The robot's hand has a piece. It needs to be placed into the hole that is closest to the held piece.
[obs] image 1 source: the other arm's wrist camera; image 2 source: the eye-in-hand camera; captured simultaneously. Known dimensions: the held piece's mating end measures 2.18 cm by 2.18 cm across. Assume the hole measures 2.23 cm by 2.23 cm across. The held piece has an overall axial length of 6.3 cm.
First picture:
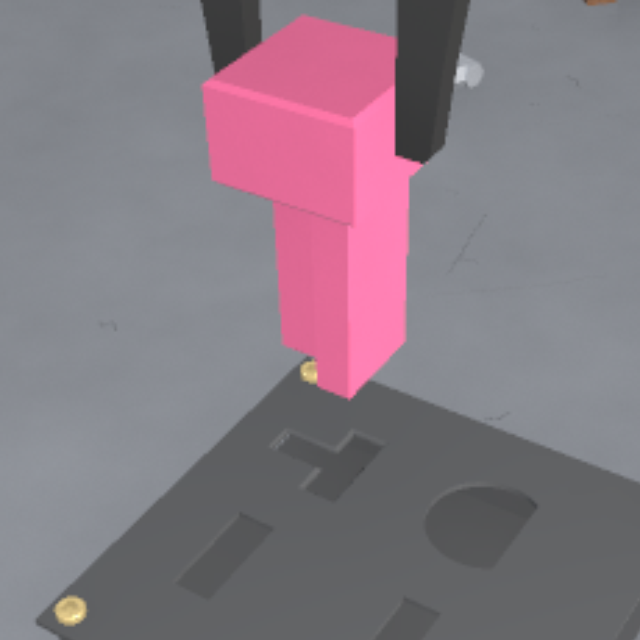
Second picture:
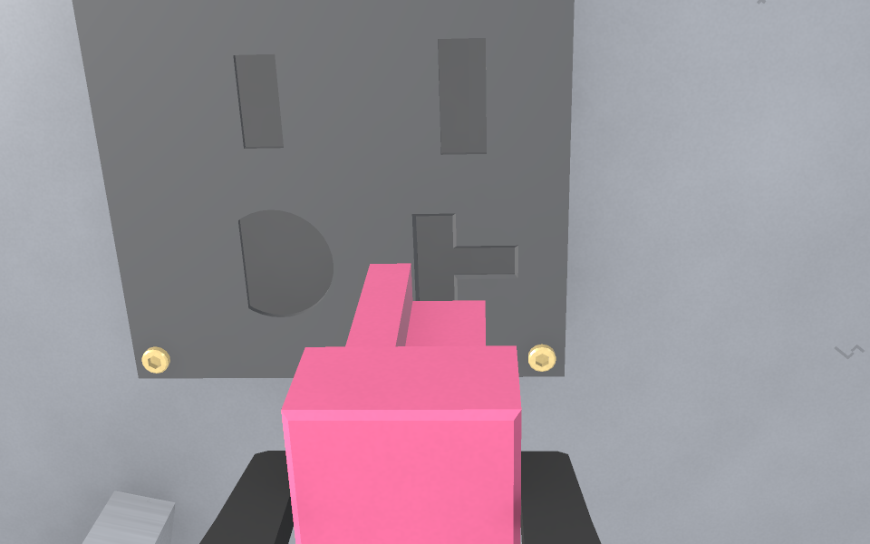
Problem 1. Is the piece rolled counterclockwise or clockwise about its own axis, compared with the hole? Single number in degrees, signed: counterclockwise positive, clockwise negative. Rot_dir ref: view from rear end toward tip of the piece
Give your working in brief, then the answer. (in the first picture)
Across its tip, its midline runs from (295, 343) to (372, 372)
Matched to the hole, that would run from (295, 343) to (372, 372)
So it's rolled about 0°
Final answer: 0

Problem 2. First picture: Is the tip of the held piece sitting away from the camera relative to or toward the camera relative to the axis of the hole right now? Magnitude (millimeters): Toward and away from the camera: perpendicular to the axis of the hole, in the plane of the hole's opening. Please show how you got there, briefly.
The first picture: tip at (333, 357), hole at (318, 454)
The second picture: tip at (429, 312), hole at (465, 262)
Let g be the gap along the axis, d the offset away from the first picture's camera, and s the offset to the right in the first picture
s ≈ 4.0 mm
In the first picture it looks 20.1 mm out along the axis: 0.74 g + 0.67 d - 0.01 s = 20.1
In the second picture it looks -6.7 mm across the axis (right is positive): 0.61 d - 0.8 s = -6.7
Solving: g = 32.4 mm, d = -5.7 mm
Final answer: 5.7 mm toward

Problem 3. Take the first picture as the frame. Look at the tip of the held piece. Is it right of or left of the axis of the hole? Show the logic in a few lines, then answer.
Tip at (333, 357), hole at (318, 454)
Gap along the axis ≈ 32.6 mm
Pushed straight in, it lands at (336, 470)
Its miss has a component of 17.0 px right
Scale that way ≈ 4.27 px/mm
Offset = 17.0 / 4.27 = 4.0 mm
Final answer: right
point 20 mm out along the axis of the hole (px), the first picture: (316, 387)
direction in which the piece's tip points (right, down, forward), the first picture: [0.04, 0.66, 0.75]
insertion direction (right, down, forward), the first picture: [0.04, 0.66, 0.75]
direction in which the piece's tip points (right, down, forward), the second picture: [0.05, -0.38, 0.92]
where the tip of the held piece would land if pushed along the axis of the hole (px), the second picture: (436, 252)
